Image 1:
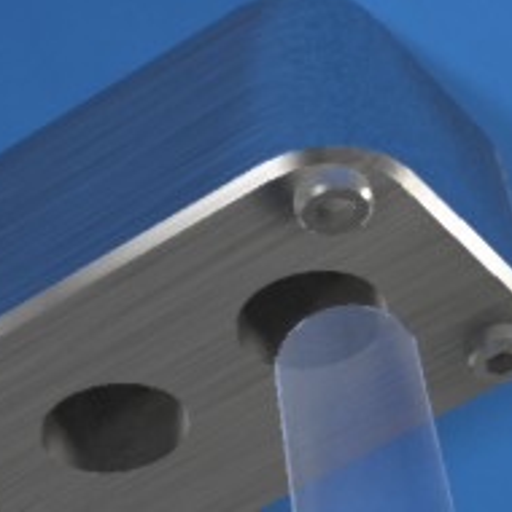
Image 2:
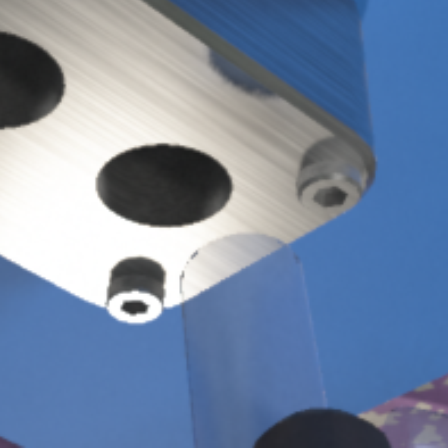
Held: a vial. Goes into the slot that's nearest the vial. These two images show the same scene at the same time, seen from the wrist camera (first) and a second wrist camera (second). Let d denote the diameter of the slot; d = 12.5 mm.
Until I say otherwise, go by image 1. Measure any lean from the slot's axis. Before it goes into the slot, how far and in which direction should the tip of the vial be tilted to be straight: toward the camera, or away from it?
6° toward the camera

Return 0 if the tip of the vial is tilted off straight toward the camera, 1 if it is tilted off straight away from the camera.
1

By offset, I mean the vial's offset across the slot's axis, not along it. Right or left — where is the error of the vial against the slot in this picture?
Right

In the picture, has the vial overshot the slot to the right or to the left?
It has overshot to the right.

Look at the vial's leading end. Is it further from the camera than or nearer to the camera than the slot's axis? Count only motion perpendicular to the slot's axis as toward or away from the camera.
Nearer

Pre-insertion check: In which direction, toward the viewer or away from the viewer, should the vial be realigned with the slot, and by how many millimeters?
Away from the viewer, 6 mm

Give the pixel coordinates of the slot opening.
(311, 321)

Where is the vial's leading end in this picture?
(344, 351)

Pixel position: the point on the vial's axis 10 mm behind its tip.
(364, 460)

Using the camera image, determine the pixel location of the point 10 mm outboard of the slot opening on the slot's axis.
(327, 427)

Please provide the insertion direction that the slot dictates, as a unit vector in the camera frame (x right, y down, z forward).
[-0.14, -0.58, 0.80]

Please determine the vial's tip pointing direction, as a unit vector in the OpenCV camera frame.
[-0.13, -0.49, 0.86]

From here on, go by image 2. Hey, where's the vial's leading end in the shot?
(239, 267)

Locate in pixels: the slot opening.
(164, 187)

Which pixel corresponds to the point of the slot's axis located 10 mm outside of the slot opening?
(160, 283)

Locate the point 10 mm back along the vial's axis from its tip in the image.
(253, 372)

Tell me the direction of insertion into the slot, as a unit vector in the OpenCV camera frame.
[-0.01, -0.65, 0.76]

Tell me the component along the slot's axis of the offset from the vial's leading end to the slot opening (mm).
8

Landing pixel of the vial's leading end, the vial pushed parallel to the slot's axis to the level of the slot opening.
(238, 189)

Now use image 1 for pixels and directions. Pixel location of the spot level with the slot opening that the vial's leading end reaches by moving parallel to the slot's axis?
(329, 265)

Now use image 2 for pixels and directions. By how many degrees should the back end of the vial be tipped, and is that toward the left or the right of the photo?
6°, toward the left.

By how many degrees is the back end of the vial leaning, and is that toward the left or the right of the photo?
6°, toward the right.
